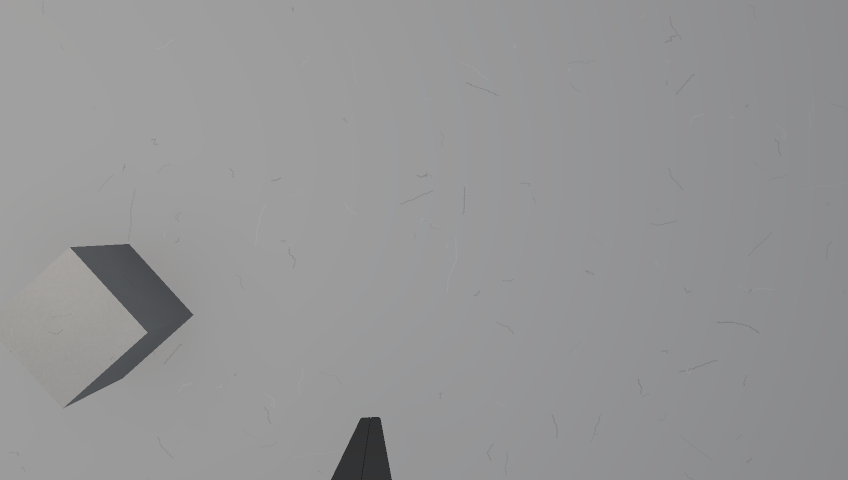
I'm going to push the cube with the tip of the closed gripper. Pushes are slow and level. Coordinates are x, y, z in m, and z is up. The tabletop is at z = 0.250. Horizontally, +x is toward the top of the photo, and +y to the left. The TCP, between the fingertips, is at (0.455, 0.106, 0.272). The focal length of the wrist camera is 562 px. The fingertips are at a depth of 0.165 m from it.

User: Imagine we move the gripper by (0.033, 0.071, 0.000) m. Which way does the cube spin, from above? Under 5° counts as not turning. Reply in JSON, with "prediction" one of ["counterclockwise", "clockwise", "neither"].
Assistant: {"prediction": "counterclockwise"}

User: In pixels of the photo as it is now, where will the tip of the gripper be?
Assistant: (127, 314)
